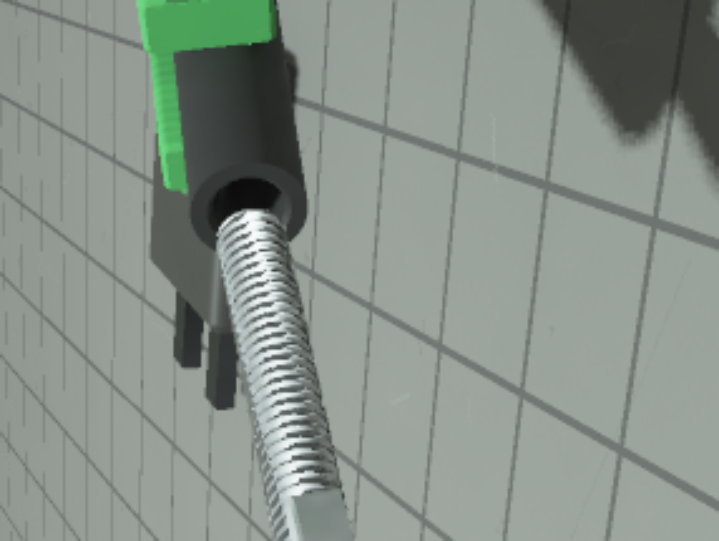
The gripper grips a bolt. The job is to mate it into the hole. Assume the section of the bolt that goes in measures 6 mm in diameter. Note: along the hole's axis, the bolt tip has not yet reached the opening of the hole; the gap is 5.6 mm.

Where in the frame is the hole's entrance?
[249, 211]
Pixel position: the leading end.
[250, 234]
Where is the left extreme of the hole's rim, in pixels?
[212, 216]
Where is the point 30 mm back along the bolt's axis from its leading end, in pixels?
[308, 513]
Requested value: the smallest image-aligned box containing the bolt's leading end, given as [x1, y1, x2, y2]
[216, 206, 285, 261]
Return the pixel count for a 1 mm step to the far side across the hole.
9.3
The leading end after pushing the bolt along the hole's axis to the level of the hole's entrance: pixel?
[245, 188]
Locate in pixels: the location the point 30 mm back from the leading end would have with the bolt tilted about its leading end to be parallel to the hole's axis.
[286, 516]
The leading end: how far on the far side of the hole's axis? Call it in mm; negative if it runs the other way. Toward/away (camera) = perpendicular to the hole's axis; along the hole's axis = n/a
-2.5
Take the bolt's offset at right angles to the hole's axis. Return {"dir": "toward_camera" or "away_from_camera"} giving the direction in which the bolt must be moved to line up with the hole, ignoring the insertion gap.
{"dir": "away_from_camera"}
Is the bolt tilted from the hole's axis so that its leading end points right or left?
left
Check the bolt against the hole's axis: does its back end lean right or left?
right
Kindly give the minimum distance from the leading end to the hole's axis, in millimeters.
2.5 mm
